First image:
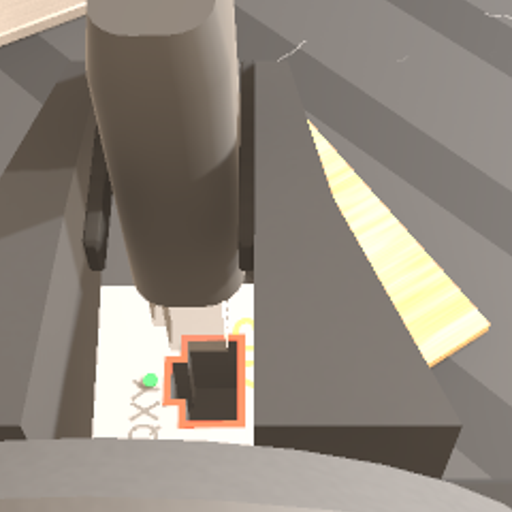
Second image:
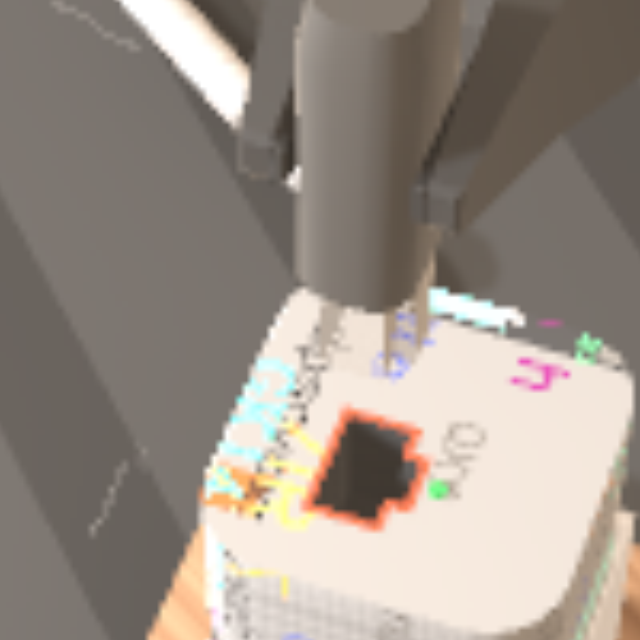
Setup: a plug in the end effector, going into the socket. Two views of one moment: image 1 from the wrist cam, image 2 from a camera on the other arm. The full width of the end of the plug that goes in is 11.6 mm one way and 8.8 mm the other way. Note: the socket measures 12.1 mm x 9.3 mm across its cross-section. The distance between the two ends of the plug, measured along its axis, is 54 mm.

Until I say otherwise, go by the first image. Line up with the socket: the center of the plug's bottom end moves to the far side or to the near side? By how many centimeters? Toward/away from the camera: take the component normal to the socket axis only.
0.19 cm to the far side

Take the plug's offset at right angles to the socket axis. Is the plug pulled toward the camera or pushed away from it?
pulled
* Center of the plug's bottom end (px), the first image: (200, 308)
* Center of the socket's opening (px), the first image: (212, 379)
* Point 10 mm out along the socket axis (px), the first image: (208, 345)
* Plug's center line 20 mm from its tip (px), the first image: (187, 213)
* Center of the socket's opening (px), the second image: (362, 468)
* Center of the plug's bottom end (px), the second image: (371, 330)
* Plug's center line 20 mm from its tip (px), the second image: (375, 208)
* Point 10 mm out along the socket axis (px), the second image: (362, 416)
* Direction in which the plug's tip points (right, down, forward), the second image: [-0.07, 0.52, 0.85]
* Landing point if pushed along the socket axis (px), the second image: (369, 454)
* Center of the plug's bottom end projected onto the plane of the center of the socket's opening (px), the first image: (210, 393)
